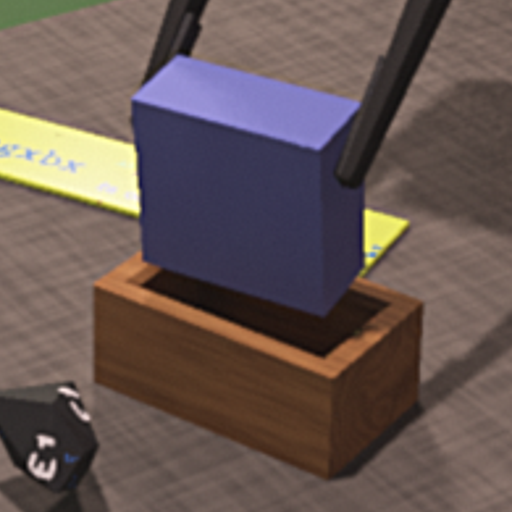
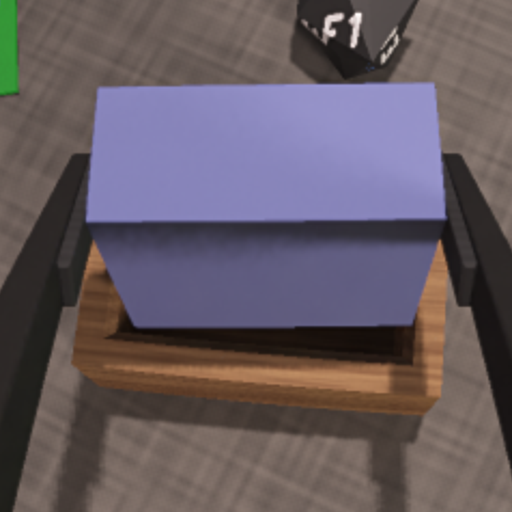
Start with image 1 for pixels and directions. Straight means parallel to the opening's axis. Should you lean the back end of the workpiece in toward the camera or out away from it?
away

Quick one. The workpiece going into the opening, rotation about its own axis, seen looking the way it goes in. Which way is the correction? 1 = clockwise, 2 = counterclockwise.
1

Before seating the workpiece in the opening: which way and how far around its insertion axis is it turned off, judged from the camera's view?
counterclockwise 5.4°

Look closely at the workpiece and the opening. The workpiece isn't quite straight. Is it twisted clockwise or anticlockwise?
anticlockwise

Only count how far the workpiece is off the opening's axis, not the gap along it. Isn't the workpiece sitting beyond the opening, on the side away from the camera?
Yes

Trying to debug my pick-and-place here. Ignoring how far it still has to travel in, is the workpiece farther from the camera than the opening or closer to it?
Farther

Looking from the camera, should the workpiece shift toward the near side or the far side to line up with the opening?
Near side

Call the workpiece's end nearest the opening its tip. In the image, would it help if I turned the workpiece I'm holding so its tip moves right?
No

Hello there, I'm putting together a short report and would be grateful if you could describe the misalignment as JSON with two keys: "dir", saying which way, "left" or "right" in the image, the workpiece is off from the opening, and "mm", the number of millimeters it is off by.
{"dir": "left", "mm": 1.2}

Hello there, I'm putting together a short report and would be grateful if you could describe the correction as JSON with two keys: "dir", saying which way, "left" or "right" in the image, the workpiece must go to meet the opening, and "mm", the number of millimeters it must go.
{"dir": "right", "mm": 1.2}

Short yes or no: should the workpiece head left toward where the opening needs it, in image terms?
No
